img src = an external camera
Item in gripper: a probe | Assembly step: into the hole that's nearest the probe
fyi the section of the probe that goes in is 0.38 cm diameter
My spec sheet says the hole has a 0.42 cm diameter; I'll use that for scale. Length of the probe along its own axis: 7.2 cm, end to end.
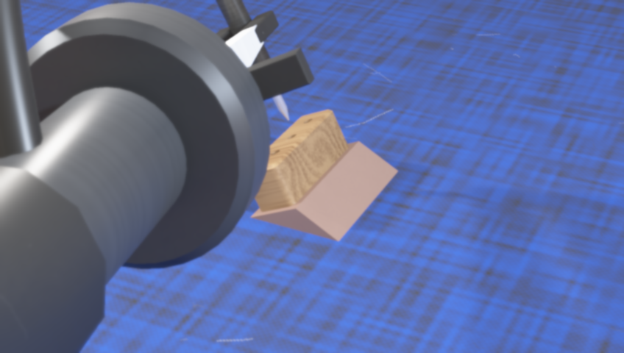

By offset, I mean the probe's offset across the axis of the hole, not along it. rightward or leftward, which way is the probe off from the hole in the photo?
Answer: rightward
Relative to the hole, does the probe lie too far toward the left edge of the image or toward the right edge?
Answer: It lies too far toward the right edge.
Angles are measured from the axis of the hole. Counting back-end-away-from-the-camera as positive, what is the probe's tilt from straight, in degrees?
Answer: -3 degrees
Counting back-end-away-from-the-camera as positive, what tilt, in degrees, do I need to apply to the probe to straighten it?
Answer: 3 degrees
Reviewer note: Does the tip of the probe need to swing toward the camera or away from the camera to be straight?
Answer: The tip needs to swing 3° toward the camera.
